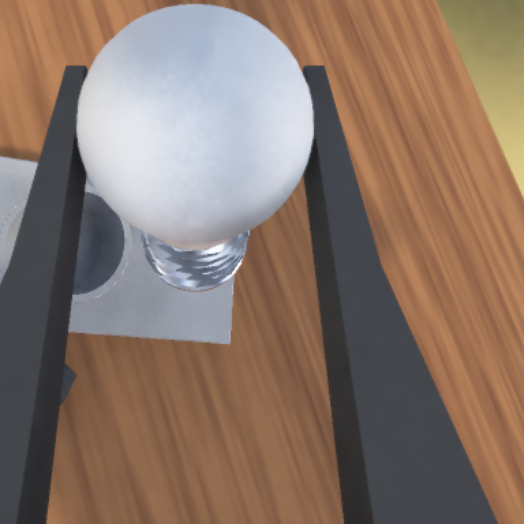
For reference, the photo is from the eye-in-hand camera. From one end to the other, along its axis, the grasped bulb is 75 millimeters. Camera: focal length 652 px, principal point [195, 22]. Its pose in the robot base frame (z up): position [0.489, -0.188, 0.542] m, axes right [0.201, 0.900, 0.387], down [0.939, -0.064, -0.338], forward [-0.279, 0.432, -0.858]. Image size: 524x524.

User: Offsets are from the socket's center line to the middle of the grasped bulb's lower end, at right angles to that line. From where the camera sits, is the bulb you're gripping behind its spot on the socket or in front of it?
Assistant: Behind
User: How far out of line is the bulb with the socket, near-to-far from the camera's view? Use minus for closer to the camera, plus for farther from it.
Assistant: +22 mm
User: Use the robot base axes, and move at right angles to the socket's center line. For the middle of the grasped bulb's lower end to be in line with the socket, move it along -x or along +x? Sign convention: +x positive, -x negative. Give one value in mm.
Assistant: -6
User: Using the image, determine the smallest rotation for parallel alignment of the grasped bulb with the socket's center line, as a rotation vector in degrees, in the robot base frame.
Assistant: [-17, 25, 0]
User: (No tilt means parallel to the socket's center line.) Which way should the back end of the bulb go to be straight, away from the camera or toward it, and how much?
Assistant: Away from the camera, 19 degrees.
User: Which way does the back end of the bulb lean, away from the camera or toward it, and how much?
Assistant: Toward the camera, 19 degrees.
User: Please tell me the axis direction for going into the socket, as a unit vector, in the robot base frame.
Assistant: [0.00, 0.00, -1.00]
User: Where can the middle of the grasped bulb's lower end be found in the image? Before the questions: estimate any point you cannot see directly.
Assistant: [195, 240]
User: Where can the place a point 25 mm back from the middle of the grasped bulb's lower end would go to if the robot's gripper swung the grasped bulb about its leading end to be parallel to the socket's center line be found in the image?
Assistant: [240, 234]
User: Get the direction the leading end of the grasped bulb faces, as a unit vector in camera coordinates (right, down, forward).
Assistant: [0.00, 0.66, 0.75]
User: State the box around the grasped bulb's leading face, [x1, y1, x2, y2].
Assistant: [147, 197, 242, 289]
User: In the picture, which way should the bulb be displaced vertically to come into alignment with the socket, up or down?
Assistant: Up
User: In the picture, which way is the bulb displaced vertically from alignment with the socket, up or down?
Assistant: Down
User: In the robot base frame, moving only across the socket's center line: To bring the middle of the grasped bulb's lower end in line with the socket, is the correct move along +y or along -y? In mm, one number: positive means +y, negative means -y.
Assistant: -21
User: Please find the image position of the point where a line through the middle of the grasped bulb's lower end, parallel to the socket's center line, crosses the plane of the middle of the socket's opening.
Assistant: [153, 246]
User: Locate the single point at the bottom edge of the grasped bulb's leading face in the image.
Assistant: [203, 288]
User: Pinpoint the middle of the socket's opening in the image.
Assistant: [77, 241]
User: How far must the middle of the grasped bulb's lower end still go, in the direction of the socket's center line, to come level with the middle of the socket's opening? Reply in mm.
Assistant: Hard to tell from nearly end-on: probably 22 to 42 mm. A look from the side would help.
